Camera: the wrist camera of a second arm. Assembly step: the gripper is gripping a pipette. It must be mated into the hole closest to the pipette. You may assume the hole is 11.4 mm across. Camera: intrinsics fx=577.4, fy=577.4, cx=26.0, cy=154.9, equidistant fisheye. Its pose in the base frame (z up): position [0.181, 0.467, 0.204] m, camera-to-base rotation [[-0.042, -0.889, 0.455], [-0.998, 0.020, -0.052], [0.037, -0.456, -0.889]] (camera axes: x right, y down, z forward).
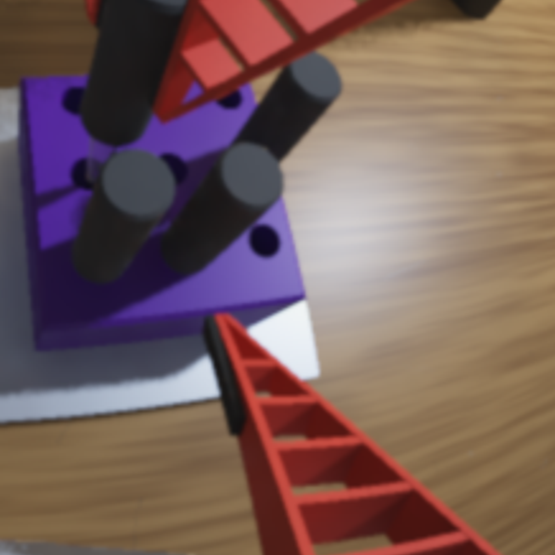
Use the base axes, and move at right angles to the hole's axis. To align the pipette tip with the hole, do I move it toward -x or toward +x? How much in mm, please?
+x, 2.8 mm

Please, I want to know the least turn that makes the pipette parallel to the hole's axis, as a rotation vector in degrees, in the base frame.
[0, 4, 0]

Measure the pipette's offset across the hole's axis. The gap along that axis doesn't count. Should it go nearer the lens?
No

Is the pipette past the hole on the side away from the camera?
No

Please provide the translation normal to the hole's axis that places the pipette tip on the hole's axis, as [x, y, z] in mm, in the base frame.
[2.8, 0.0, 0.0]

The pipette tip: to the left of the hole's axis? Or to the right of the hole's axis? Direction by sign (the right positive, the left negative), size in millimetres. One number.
1.0

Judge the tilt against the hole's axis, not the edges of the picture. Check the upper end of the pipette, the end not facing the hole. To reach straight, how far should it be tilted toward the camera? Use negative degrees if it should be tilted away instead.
-3°

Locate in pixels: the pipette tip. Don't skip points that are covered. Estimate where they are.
[90, 178]

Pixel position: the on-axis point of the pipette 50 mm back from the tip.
[122, 94]

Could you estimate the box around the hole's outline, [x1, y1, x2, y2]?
[69, 157, 106, 191]

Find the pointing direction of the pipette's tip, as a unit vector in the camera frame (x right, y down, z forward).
[-0.04, 0.40, 0.92]

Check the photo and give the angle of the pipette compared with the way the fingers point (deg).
4°

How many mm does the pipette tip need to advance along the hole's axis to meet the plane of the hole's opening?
2.7 mm

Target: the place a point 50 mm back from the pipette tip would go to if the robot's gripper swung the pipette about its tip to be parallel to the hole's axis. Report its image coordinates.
[121, 82]

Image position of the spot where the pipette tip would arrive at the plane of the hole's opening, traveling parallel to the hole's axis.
[89, 182]
